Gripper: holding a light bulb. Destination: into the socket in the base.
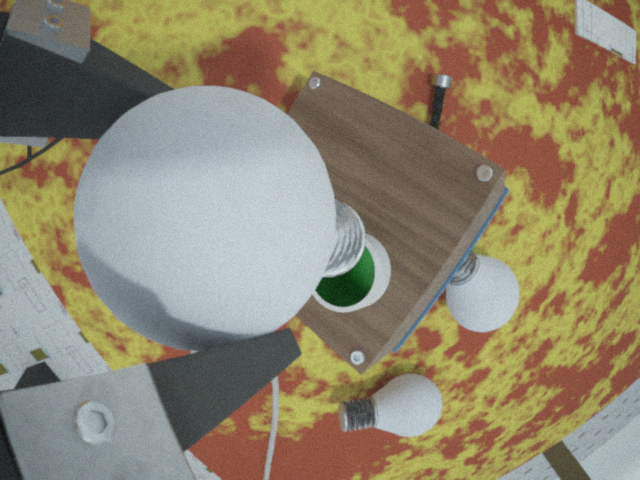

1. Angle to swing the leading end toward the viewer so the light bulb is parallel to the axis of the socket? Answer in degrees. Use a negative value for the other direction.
1
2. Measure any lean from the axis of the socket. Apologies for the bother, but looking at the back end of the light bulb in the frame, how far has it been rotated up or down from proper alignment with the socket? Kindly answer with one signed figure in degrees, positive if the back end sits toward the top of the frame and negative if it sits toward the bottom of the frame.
+2°
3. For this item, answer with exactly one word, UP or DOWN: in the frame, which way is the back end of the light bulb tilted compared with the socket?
UP
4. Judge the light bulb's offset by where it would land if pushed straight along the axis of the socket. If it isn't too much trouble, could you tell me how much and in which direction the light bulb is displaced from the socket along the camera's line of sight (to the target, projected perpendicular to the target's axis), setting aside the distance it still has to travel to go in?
2 mm toward the camera
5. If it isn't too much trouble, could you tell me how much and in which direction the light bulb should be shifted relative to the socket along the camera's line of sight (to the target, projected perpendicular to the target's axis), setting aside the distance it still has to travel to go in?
2 mm away from the camera
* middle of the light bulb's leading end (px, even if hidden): x=332, y=238
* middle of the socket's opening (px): x=341, y=271
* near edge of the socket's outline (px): x=375, y=271
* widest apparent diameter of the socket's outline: 72 px
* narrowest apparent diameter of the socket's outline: 65 px
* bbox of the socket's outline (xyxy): [309, 234, 375, 307]
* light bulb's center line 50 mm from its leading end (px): x=230, y=222
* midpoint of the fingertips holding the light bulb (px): x=230, y=223
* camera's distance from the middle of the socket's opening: 13.0 cm
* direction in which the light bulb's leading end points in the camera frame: [0.49, 0.07, 0.87]
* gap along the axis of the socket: 10 mm
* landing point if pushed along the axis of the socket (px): x=344, y=239
